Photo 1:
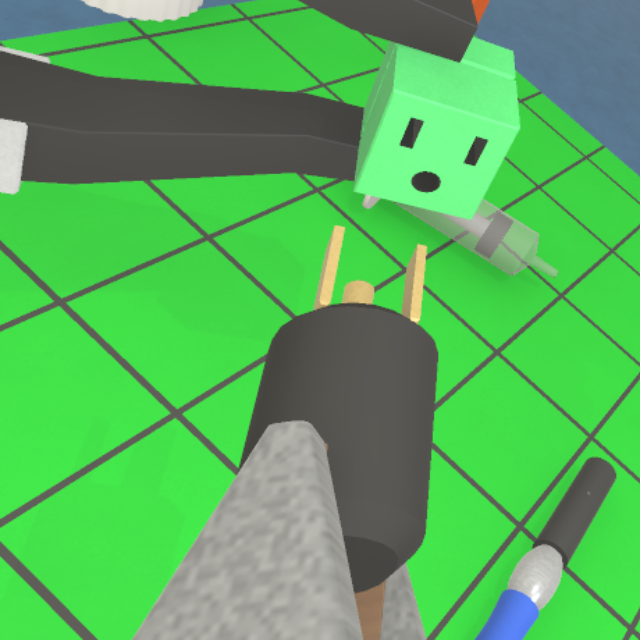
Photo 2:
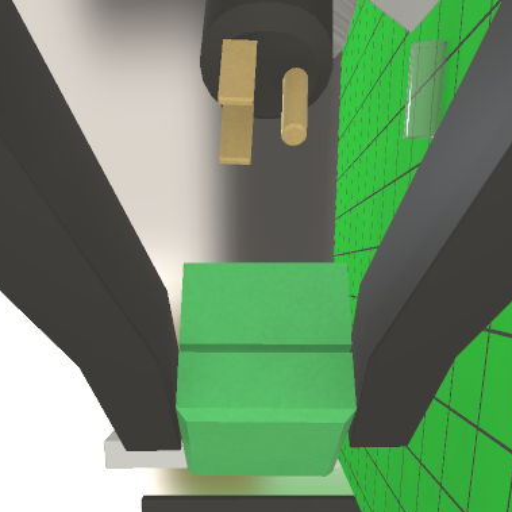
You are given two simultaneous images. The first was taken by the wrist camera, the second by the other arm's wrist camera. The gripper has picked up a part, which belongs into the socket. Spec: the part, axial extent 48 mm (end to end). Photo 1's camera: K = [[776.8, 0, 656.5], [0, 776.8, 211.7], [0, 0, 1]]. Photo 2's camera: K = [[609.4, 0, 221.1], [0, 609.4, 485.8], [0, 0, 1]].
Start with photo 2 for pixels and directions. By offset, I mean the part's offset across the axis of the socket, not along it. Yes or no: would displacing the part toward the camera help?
No

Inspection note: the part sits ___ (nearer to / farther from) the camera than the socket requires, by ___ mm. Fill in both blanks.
Nearer to, 10.6 mm

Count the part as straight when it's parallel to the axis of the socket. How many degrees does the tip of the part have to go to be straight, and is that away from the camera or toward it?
2°, toward the camera

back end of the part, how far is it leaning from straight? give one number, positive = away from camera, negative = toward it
-2°

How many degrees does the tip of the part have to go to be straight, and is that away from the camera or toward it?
2°, toward the camera

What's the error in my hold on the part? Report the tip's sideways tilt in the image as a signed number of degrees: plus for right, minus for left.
-2°

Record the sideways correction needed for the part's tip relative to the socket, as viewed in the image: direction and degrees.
Right, 2°
